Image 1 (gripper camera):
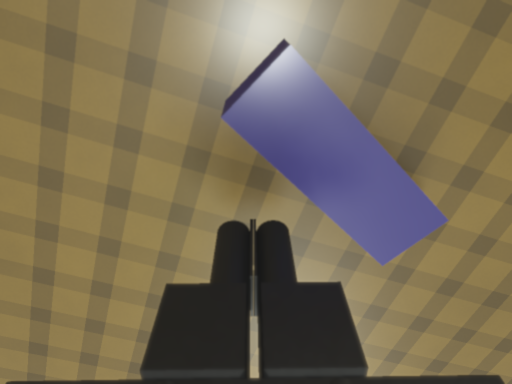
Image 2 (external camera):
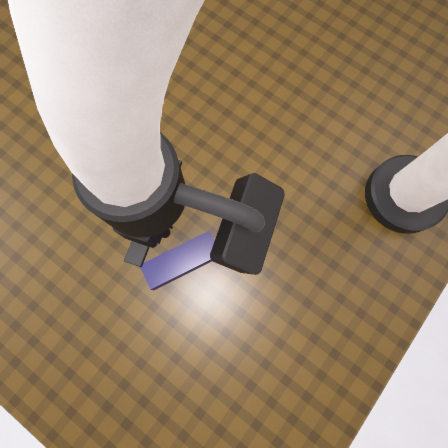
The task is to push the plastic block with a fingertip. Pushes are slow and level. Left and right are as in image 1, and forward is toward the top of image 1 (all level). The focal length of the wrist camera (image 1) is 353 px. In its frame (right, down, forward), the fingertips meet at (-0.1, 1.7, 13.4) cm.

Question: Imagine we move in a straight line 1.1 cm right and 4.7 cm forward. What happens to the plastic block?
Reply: It slides, and turns clockwise by about 30° (seen from above).

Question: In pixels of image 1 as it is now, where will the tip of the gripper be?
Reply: (287, 115)

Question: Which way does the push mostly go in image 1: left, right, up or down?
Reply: up
